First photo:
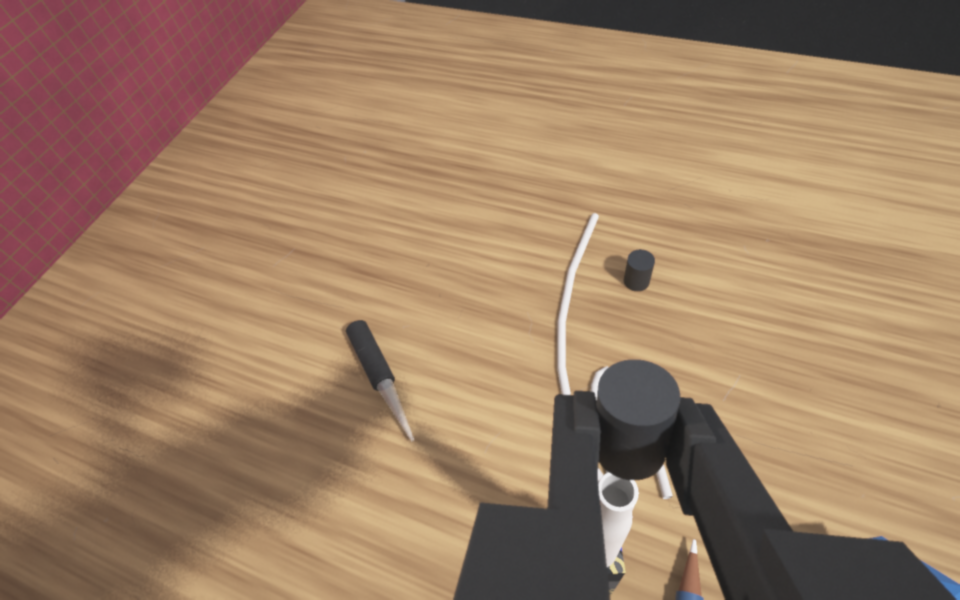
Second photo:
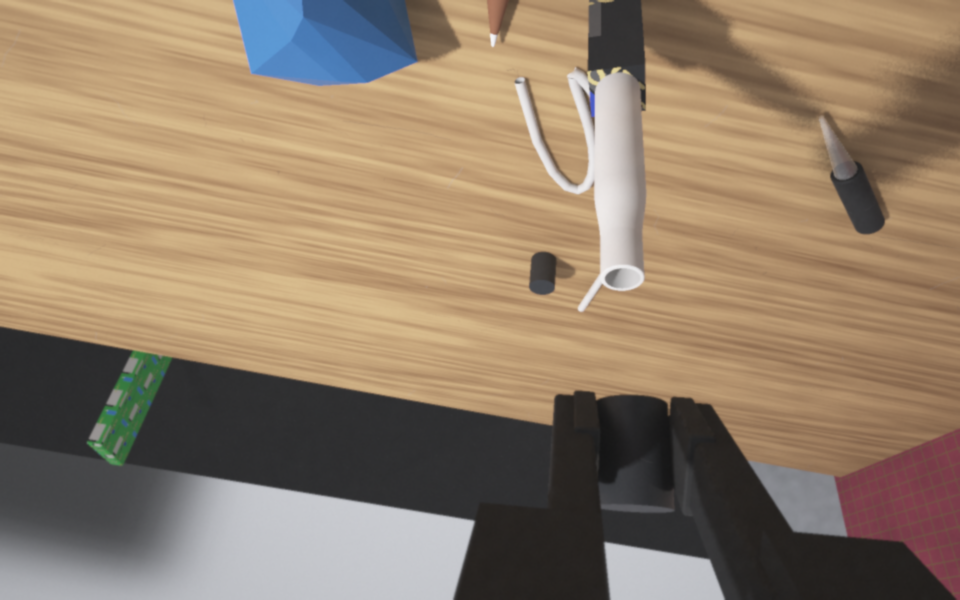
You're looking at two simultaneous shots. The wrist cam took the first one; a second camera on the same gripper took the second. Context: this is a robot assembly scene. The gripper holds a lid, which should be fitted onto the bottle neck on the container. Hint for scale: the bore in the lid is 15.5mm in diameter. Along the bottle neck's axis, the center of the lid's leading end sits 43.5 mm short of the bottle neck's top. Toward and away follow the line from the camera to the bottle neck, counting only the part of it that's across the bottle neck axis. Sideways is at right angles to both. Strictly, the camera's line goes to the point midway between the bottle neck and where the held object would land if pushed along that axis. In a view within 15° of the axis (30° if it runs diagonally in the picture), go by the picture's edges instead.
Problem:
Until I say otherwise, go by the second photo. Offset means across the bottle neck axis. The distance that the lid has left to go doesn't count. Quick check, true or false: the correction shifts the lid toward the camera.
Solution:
False

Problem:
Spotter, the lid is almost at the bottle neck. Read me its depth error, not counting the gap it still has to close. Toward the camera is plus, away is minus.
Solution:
+1 mm

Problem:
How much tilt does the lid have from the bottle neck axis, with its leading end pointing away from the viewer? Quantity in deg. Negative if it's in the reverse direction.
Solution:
-10.4

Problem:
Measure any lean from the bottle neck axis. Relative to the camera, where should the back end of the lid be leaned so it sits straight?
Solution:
Toward the camera
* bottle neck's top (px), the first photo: (617, 490)
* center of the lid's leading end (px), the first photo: (629, 448)
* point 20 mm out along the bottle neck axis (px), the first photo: (624, 472)
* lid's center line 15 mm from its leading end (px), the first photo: (633, 418)
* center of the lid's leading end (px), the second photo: (630, 403)
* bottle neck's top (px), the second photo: (622, 278)
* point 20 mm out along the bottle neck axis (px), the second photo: (623, 332)
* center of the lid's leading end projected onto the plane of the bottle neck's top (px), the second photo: (626, 277)
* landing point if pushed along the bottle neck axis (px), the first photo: (614, 492)

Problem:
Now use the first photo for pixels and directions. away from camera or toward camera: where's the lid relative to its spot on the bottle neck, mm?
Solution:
toward camera, 1 mm

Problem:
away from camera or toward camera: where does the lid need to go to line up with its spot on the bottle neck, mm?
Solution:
away from camera, 1 mm
